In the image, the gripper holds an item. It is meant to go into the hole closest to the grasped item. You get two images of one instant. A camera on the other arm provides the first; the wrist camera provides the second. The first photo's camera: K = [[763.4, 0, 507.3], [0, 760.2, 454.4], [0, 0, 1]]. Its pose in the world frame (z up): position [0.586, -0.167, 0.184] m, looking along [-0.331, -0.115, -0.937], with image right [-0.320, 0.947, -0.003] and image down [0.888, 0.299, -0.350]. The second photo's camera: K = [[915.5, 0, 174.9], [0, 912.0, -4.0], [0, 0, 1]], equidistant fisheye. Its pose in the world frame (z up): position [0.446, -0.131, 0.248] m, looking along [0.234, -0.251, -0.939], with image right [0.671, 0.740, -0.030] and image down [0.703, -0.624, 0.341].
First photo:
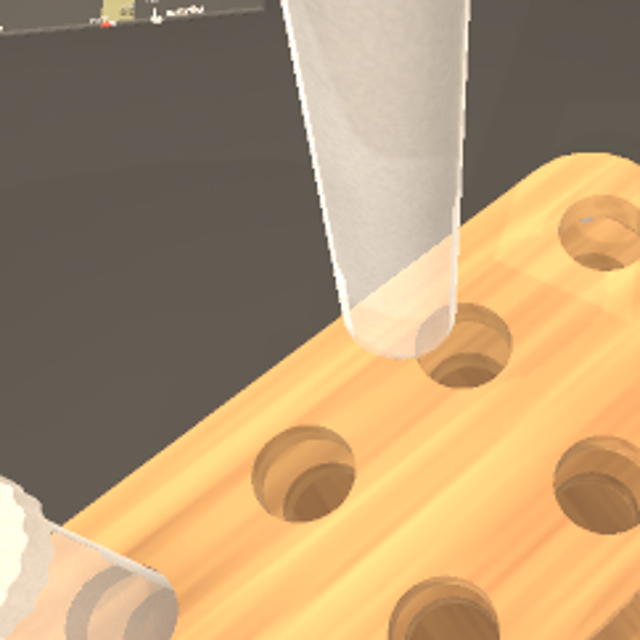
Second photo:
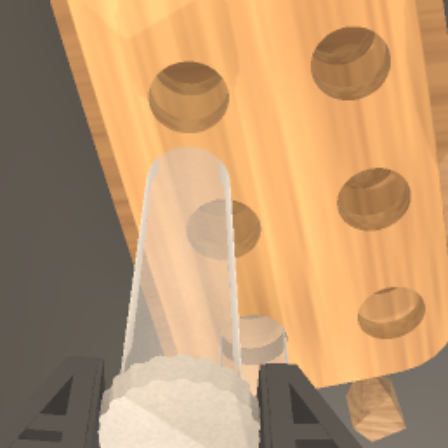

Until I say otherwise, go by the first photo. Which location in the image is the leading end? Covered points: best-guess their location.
[399, 314]
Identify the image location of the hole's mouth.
[463, 344]
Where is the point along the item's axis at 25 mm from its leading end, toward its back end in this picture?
[392, 216]
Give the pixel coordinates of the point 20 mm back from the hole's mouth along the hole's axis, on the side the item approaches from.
[456, 290]
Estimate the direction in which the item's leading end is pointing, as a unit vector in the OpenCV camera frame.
[-0.09, 0.39, 0.92]
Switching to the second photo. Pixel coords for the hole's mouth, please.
[188, 98]
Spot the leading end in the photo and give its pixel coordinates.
[188, 183]
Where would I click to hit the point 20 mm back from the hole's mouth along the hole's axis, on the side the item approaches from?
[187, 137]
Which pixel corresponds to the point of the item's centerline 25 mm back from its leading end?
[186, 235]
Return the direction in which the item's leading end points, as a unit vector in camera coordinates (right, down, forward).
[0.03, -0.24, 0.97]
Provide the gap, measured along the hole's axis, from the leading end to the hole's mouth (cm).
2.15
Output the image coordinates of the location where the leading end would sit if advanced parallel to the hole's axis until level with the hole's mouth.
[189, 138]
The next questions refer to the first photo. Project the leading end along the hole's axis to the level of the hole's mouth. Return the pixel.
[414, 370]
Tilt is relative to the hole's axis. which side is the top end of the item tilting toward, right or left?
right
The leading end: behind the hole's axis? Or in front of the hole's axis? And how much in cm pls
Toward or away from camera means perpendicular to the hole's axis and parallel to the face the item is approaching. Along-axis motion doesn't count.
0.38 cm in front
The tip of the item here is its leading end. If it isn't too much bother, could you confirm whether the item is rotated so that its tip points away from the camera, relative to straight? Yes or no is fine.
No
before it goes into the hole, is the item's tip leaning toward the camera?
yes
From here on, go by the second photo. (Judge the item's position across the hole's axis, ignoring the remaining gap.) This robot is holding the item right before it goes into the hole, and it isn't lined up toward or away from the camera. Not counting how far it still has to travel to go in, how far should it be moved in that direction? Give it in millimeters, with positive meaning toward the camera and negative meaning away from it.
+11.2 mm
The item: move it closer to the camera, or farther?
Closer
